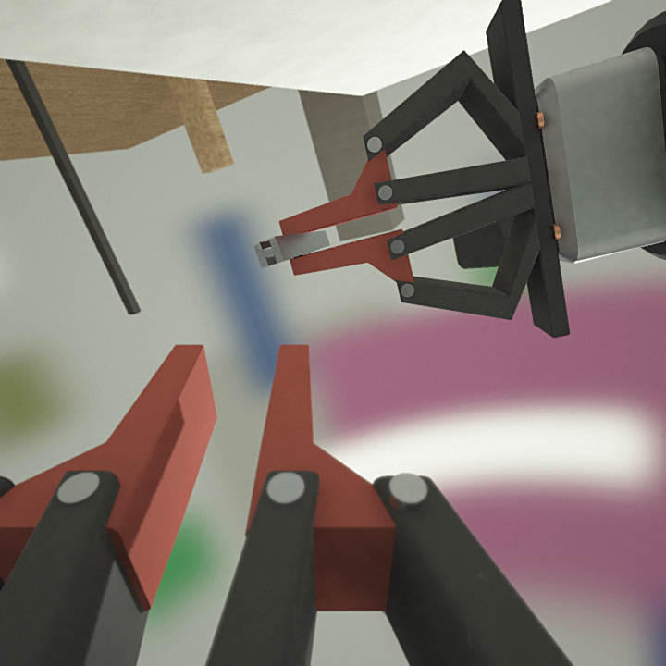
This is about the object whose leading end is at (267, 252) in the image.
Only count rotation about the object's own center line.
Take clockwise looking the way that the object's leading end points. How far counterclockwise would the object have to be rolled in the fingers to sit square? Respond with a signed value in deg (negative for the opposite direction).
5
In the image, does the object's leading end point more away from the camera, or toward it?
toward
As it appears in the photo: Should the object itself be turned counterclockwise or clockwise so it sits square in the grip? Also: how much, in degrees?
5° clockwise
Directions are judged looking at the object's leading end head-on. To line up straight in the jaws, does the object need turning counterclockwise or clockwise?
clockwise
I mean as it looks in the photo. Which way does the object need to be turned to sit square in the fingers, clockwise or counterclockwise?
clockwise
